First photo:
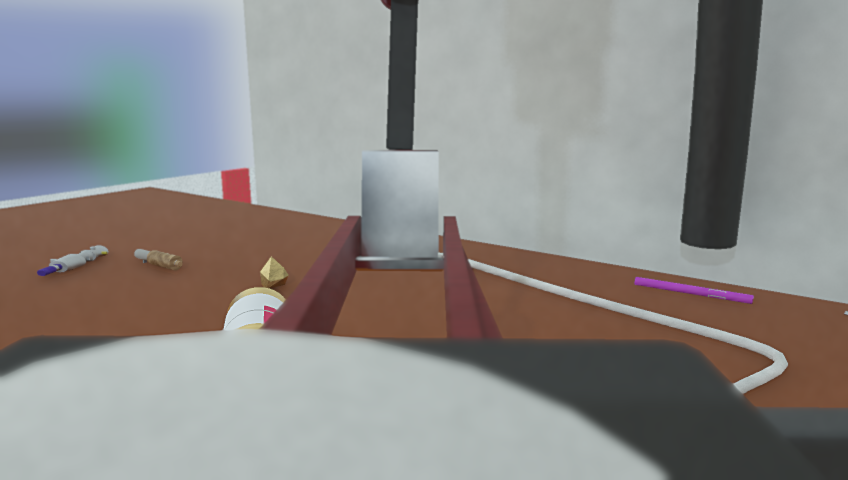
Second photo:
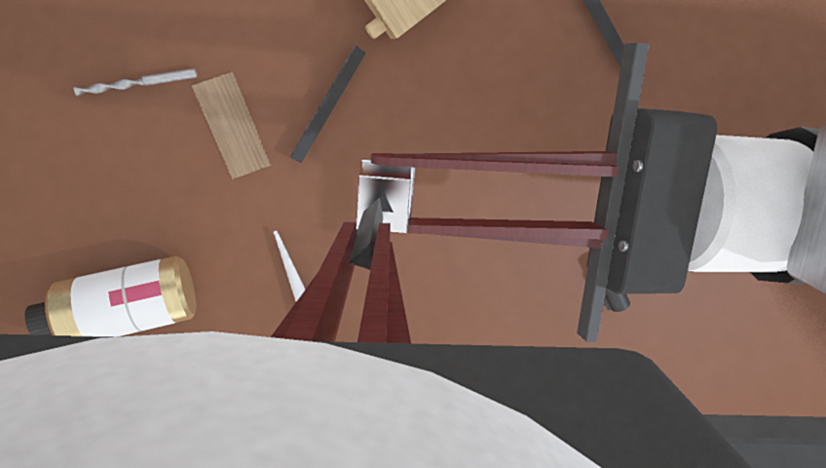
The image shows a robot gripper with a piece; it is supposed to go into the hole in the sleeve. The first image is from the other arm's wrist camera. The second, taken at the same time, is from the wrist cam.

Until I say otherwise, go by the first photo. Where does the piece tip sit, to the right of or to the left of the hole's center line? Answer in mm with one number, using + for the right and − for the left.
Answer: -1.1
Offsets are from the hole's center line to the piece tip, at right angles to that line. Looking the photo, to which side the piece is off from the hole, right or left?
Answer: Left
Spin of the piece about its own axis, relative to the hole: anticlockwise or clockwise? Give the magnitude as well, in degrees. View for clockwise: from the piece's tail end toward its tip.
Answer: clockwise, 15°
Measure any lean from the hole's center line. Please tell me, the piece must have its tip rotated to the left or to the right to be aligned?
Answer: To the right.
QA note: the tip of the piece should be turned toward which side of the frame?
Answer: Right
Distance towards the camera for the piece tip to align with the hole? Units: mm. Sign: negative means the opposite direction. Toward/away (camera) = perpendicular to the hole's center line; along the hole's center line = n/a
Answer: +2.6
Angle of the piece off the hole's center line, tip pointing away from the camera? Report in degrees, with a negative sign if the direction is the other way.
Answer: +1
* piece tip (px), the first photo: (397, 150)
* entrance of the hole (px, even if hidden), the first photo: (402, 154)
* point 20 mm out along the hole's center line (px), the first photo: (402, 80)
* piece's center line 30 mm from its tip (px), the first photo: (401, 40)
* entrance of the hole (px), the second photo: (382, 205)
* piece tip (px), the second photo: (375, 208)
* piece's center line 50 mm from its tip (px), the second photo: (367, 243)
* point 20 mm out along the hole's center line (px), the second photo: (380, 218)
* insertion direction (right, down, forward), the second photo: [0.00, -0.26, 0.97]
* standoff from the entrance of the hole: 1.3 mm
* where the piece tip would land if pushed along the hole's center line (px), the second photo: (375, 208)
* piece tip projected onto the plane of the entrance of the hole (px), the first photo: (397, 155)
